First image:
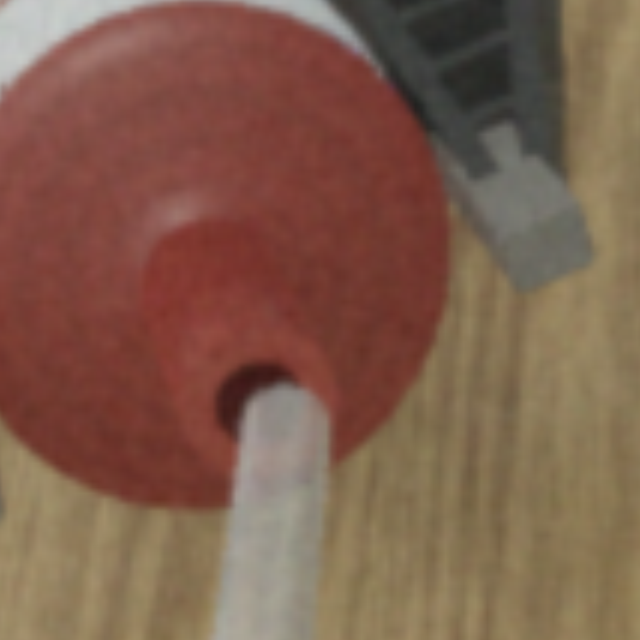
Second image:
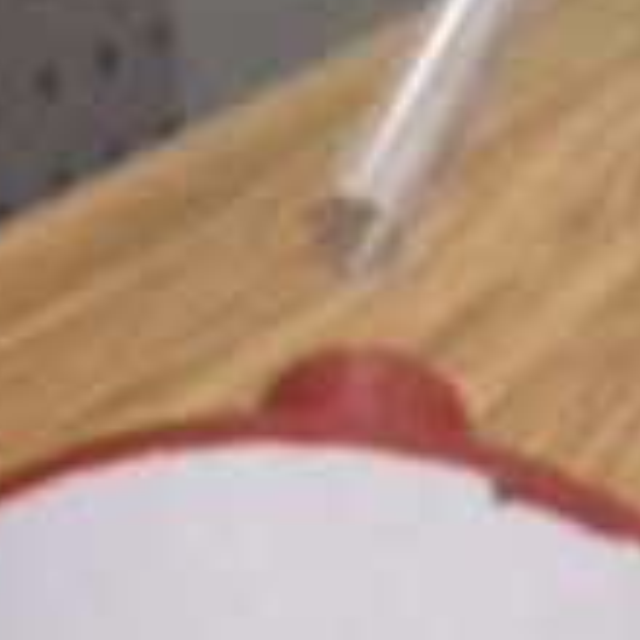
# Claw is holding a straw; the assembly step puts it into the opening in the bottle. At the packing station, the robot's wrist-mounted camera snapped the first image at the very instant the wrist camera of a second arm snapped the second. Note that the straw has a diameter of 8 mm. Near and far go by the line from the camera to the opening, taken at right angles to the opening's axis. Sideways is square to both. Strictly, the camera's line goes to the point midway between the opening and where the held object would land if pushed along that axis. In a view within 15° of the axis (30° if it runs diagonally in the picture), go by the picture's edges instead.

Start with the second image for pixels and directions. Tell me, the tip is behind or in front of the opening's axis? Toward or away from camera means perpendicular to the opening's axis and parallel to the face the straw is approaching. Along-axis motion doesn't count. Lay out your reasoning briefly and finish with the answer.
The second image: tip at [353, 237], opening at [363, 434]
The first image: tip at [287, 425], opening at [259, 404]
Let g be the gap along the axis, d the offset away from the second image's camera, and s the offset to the right in the second image
s ≈ -2.5 mm
In the second image it looks 15.0 mm out along the axis: 0.62 g - 0.79 d - 0.01 s = 15.0
In the first image it looks 2.7 mm out along the axis: 0.43 g + 0.89 d + 0.16 s = 2.7
Solving: g = 17.7 mm, d = -5.1 mm
Final answer: in front

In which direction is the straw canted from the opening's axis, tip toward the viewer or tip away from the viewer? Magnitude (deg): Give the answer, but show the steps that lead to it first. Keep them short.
Tip at [353, 237]
30 mm back along its center line: [460, 43]
If it were straight, that would be at [378, 51]
The difference has a component of 24.8 px toward the viewer
At about 10.38 px/mm, that's 24.8 / 10.38 = 2.4 mm
Its rear end leans asin(2.4 / 30) = 5° that way, so its tip points away from the viewer
Final answer: 5° away

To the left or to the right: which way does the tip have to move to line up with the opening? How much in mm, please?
2.5 mm right

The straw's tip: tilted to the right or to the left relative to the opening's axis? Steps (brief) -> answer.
Tip at [353, 237]
30 mm back along its center line: [460, 43]
If it were straight, that would be at [378, 51]
The difference has a component of 79.3 px to the right
At about 11.47 px/mm, that's 79.3 / 11.47 = 6.9 mm
Its rear end leans asin(6.9 / 30) = 13° that way, so its tip points to the left
Final answer: left
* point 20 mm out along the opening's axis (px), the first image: [297, 493]
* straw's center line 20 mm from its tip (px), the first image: [274, 537]
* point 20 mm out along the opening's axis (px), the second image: [380, 280]
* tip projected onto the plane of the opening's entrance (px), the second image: [335, 373]
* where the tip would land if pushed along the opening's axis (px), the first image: [253, 350]

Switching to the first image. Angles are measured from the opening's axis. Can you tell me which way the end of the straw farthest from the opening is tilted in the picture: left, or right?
Left

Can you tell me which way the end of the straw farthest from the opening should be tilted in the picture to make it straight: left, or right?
Right
